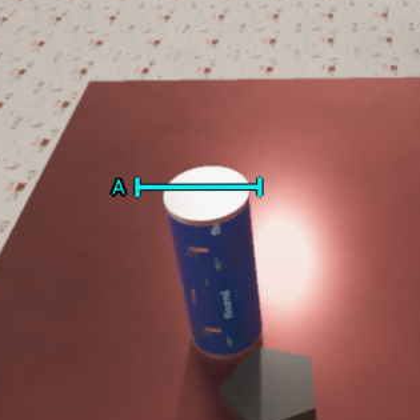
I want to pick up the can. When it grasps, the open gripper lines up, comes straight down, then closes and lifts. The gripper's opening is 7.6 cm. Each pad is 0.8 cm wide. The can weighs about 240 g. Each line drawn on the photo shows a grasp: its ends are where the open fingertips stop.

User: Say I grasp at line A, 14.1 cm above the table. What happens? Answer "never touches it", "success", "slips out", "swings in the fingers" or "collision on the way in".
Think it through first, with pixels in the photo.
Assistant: Open fingertips: (137, 187) and (259, 186)
Way in: clear.
Between the pads: nothing. They close 0.7 cm short of it.
Answer: never touches it
